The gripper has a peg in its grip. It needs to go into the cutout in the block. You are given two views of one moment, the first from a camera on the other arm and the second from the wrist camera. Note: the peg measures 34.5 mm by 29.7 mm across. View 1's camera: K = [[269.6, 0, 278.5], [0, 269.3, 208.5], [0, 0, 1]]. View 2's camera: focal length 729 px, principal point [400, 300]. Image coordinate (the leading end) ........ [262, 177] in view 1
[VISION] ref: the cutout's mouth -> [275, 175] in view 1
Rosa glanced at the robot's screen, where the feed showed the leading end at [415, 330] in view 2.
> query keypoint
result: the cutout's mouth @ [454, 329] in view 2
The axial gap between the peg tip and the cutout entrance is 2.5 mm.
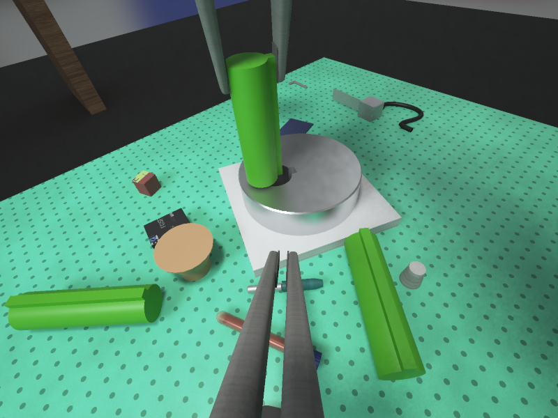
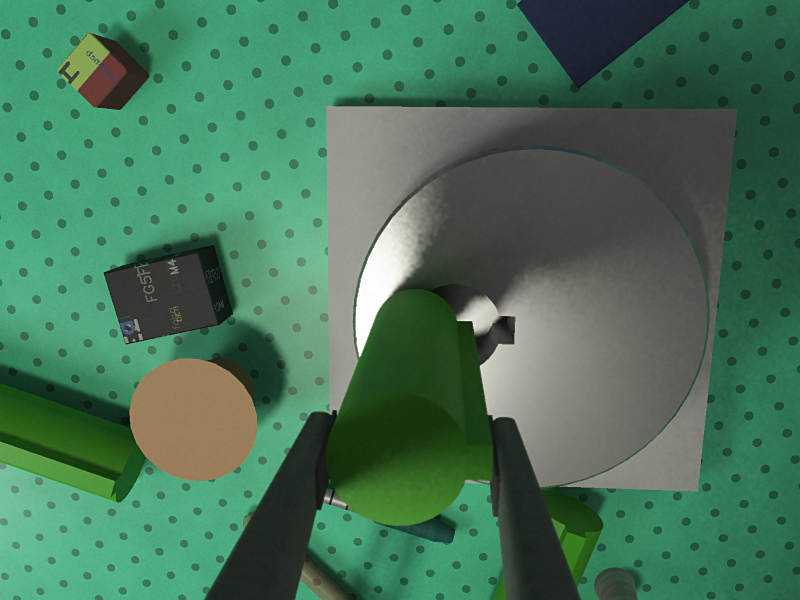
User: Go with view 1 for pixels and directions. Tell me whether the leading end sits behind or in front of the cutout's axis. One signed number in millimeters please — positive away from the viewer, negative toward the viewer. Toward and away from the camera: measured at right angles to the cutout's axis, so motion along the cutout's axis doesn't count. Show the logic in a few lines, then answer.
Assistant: View 1: leading end at [262, 177], cutout at [275, 175]
View 2: leading end at [415, 330], cutout at [454, 329]
Let g be the gap along the axis, d the offset away from view 1's camera, and s the offset to the right in view 1
s ≈ -13.2 mm
In view 1 it looks -0.8 mm out along the axis: 0.76 g + 0.65 d + 0.02 s = -0.8
In view 2 it looks -0.1 mm out along the axis: 0.25 g - 0.92 d + 0.31 s = -0.1
Solving: g = 2.4 mm, d = -3.7 mm
=> -3.7
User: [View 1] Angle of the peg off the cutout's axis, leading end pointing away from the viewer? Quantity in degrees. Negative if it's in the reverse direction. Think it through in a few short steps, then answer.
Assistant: Leading end at [262, 177]
50 mm back along its center line: [255, 131]
If it were straight, that would be at [255, 131]
The difference has a component of 0.1 px toward the viewer
At about 0.66 px/mm, that's 0.1 / 0.66 = 0.2 mm
Its rear end leans asin(0.2 / 50) = 0° that way
=> 0
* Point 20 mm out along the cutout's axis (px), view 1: [274, 158]
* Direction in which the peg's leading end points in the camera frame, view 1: [0.06, 0.66, 0.75]
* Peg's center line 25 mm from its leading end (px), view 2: [412, 350]
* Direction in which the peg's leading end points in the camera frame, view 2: [0.06, -0.21, 0.98]
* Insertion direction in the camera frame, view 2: [0.06, -0.21, 0.98]
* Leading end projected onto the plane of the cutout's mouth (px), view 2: [415, 328]
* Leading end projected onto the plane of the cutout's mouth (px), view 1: [262, 179]
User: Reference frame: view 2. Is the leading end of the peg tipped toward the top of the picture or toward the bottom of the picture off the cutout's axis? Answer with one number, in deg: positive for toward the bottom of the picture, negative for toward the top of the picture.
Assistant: 0
